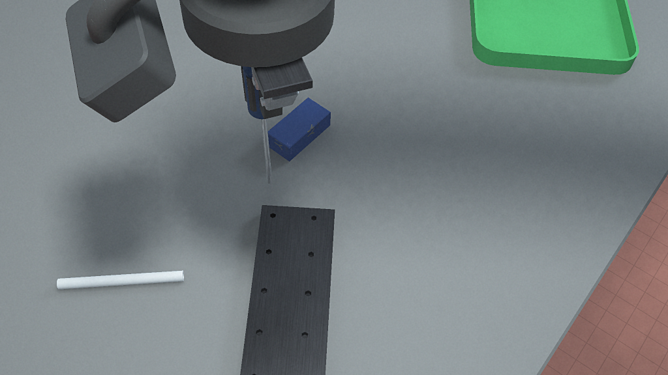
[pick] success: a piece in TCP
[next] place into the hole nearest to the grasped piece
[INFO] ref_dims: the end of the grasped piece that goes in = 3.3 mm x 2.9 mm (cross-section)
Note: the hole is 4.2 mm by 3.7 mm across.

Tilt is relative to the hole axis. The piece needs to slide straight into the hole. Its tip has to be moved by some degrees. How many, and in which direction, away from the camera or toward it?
4.4 degrees, toward the camera.
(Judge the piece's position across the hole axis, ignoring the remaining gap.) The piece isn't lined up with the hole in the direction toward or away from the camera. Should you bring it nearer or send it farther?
Nearer
